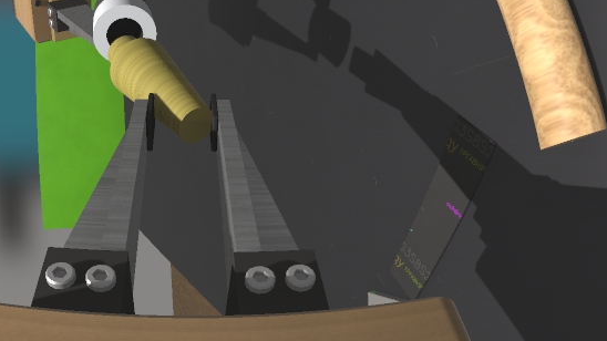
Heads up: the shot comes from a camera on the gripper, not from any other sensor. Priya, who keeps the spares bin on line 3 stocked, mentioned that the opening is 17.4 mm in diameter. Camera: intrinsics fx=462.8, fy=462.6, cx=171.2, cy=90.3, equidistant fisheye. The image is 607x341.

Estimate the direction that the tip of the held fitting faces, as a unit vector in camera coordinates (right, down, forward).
[-0.44, -0.43, 0.79]
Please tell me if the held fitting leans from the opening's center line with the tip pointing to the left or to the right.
Left
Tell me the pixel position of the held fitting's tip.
(124, 51)
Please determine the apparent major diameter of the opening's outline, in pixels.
37 px
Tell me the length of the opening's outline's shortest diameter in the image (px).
34 px
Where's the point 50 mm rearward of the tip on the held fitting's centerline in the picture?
(173, 101)
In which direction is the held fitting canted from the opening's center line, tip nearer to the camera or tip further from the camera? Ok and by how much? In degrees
Nearer, 2°
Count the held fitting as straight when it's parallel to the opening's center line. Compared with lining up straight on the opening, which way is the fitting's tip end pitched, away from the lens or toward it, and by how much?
Toward the lens, 2°
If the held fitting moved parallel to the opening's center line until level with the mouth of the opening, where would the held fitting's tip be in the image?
(123, 41)
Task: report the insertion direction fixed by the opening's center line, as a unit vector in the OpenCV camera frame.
[-0.15, -0.47, 0.87]
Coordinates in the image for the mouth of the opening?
(124, 35)
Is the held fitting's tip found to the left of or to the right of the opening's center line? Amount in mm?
Left, 1.3 mm
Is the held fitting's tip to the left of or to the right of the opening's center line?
Left
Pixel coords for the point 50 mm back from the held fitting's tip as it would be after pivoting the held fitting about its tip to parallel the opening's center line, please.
(132, 107)
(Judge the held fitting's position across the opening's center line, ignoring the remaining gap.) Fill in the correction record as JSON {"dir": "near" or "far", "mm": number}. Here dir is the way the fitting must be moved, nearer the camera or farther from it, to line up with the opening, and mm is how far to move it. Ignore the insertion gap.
{"dir": "near", "mm": 3.0}
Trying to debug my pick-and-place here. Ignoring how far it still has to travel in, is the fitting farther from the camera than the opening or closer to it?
Farther
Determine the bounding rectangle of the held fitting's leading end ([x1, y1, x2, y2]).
[108, 35, 140, 67]
